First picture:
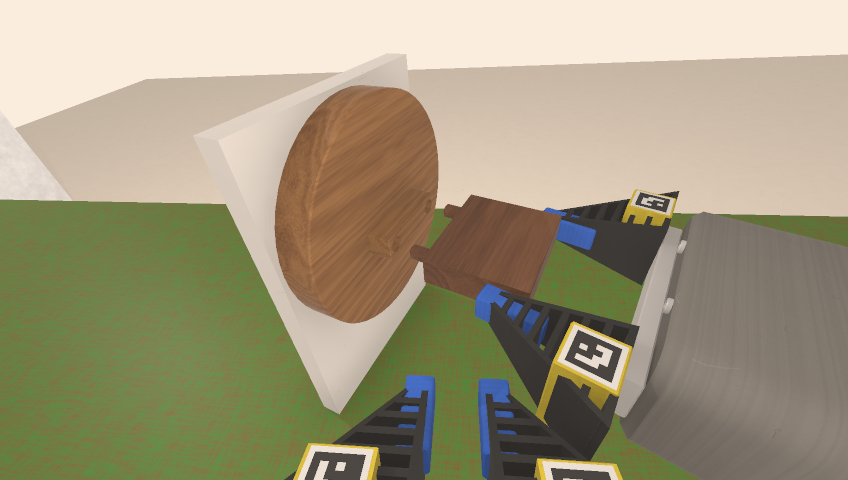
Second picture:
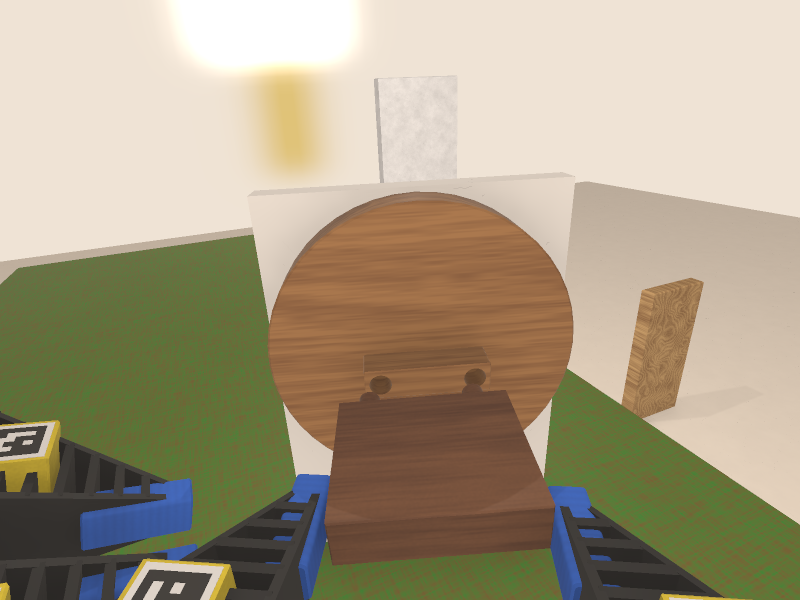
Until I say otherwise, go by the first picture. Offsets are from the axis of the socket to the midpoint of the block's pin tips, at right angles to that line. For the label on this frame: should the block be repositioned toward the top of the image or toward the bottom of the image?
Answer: Top
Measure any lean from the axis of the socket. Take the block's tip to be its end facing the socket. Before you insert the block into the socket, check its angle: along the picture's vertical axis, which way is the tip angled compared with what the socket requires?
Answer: Up
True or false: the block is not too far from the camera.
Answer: True
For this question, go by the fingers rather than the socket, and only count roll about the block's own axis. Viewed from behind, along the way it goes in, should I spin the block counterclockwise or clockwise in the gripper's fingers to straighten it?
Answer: clockwise
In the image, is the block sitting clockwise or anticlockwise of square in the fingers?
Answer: anticlockwise
